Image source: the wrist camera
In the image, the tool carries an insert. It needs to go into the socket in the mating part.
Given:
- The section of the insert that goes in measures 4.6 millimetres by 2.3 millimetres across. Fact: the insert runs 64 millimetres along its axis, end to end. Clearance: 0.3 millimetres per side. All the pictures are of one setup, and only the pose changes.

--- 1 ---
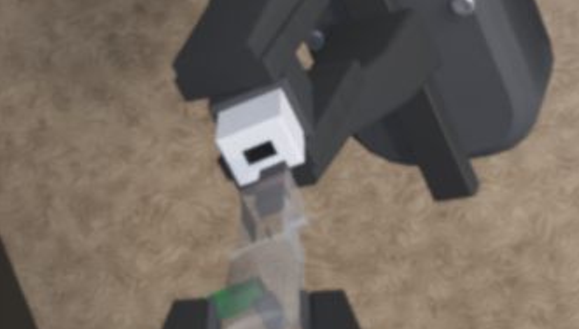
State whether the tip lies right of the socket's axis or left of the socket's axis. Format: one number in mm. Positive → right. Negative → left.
3
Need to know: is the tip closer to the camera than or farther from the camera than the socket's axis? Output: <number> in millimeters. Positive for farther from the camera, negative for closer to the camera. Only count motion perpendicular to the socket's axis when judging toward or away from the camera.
-2
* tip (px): (275, 170)

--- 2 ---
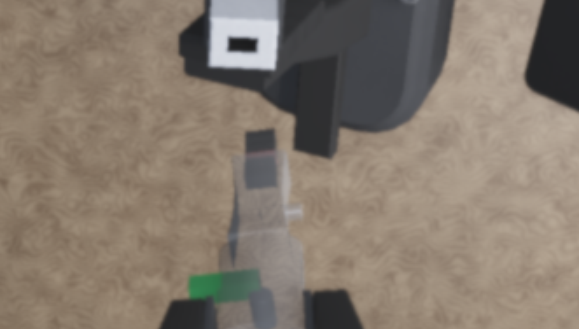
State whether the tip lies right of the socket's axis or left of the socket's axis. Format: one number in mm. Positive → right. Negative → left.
3
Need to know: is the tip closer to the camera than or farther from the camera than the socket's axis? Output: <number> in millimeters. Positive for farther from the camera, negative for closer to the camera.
2
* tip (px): (261, 135)

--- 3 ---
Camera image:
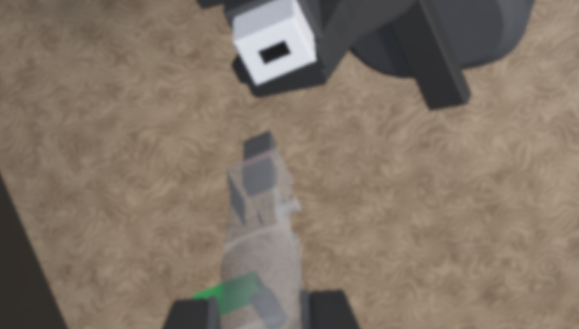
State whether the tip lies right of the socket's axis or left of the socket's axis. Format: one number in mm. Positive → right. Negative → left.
-3
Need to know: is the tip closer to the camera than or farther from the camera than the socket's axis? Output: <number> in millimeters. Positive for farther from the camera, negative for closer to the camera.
1
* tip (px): (259, 140)
